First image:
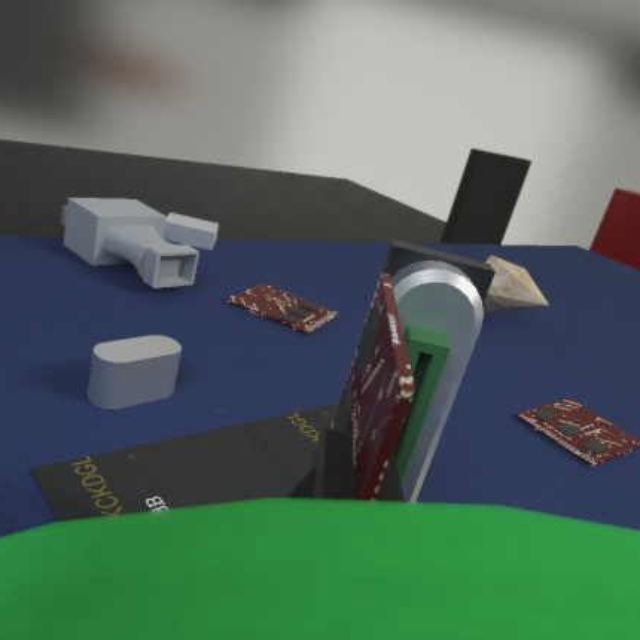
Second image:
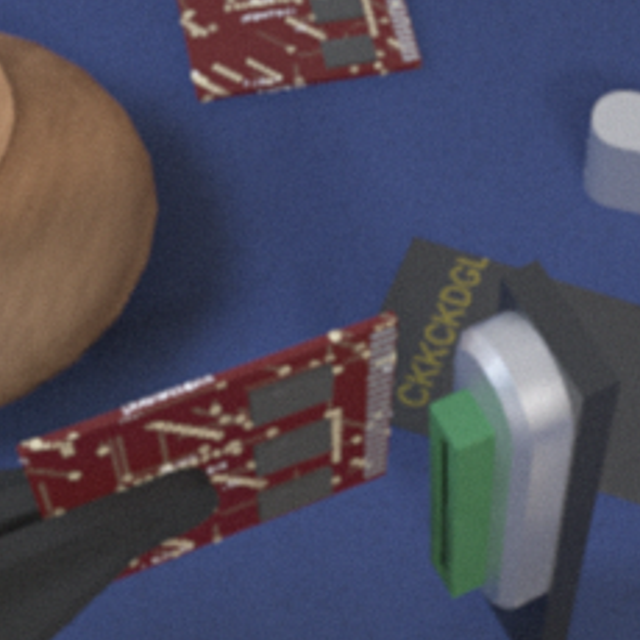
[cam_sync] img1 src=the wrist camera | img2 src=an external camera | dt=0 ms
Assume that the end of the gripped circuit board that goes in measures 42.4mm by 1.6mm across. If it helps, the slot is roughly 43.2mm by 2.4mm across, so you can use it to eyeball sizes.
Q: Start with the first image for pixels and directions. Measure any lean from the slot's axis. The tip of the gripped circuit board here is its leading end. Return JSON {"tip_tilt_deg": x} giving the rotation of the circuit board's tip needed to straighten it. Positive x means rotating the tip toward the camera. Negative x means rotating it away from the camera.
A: {"tip_tilt_deg": 4}

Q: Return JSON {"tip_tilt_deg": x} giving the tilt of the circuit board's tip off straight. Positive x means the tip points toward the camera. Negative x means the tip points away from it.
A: {"tip_tilt_deg": -4}

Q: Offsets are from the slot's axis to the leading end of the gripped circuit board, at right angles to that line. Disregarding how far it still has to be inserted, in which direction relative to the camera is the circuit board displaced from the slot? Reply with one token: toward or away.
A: toward

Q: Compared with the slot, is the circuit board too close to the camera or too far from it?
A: Too close

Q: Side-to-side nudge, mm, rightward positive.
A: 7.3 mm

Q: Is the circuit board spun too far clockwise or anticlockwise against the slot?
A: clockwise

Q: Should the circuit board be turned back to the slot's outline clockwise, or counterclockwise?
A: counterclockwise

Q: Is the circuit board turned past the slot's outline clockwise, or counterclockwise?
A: clockwise
